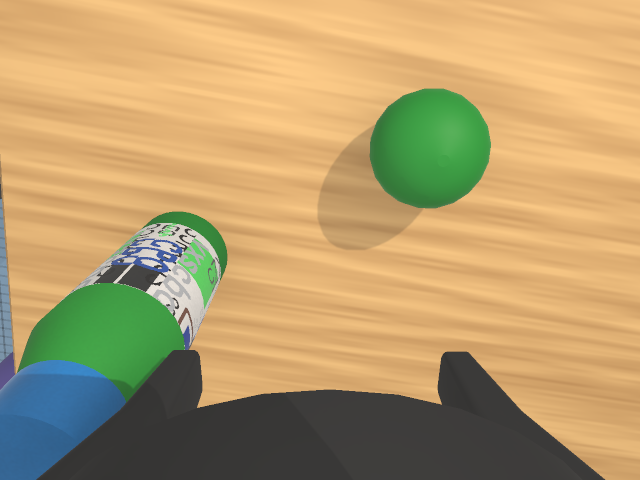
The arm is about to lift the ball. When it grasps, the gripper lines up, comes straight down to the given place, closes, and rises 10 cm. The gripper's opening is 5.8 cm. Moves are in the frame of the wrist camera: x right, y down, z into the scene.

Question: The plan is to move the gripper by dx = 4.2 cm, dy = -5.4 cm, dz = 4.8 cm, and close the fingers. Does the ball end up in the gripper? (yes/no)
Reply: yes
